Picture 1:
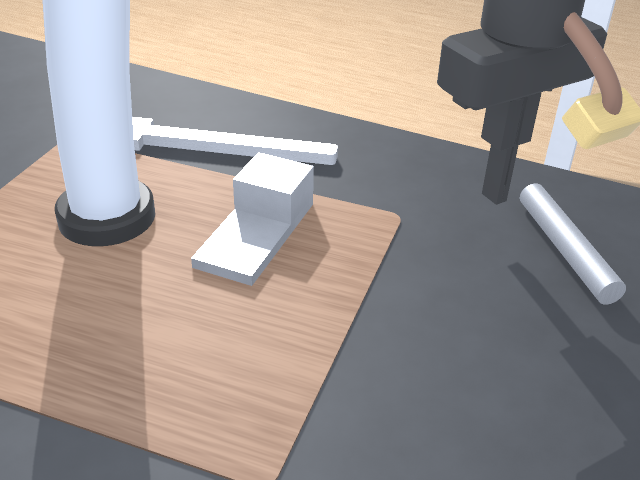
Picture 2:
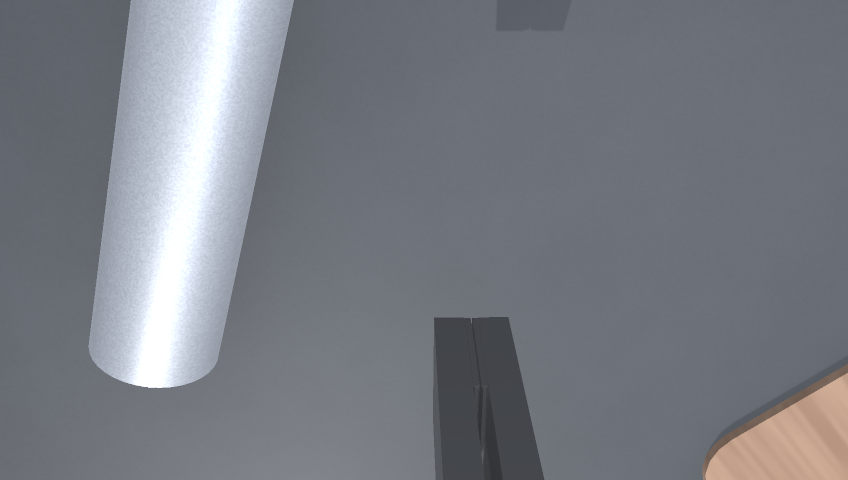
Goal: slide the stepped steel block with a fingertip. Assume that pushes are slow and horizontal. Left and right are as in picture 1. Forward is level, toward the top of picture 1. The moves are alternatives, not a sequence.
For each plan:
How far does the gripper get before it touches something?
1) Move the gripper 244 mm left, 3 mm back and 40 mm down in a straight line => About 167 mm
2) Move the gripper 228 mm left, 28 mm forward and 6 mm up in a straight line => About 161 mm
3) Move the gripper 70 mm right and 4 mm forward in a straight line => All the way
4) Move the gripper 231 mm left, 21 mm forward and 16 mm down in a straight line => About 162 mm
